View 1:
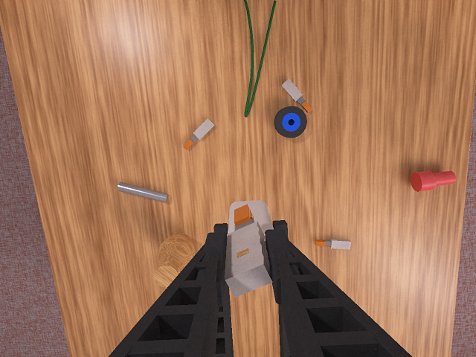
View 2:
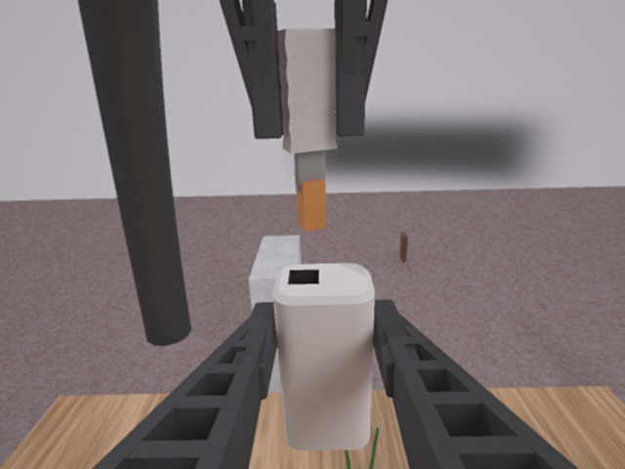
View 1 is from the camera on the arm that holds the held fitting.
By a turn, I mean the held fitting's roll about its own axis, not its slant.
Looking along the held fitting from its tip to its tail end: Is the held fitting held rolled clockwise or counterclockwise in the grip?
Clockwise
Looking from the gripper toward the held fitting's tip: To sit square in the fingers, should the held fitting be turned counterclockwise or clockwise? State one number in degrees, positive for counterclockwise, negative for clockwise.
-22
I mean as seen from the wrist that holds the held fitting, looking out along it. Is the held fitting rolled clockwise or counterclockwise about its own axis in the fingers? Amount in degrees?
22° counterclockwise
